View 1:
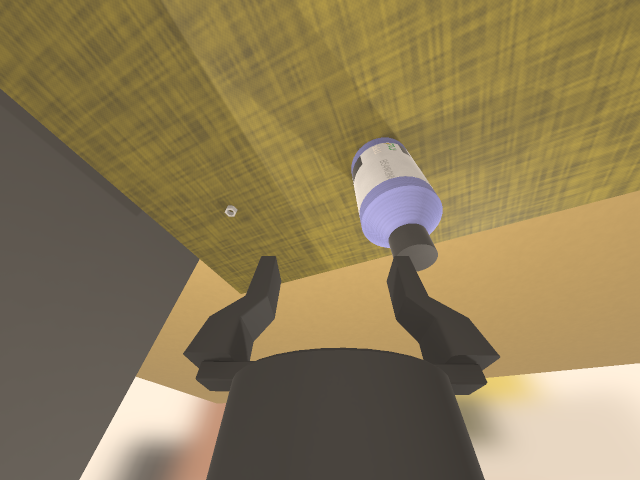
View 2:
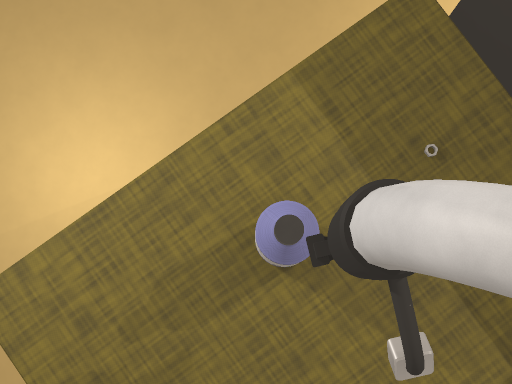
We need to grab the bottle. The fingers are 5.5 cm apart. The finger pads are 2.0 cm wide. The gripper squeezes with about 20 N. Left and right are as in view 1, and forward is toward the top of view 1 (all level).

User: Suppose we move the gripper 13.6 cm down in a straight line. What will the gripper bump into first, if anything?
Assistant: The bottle
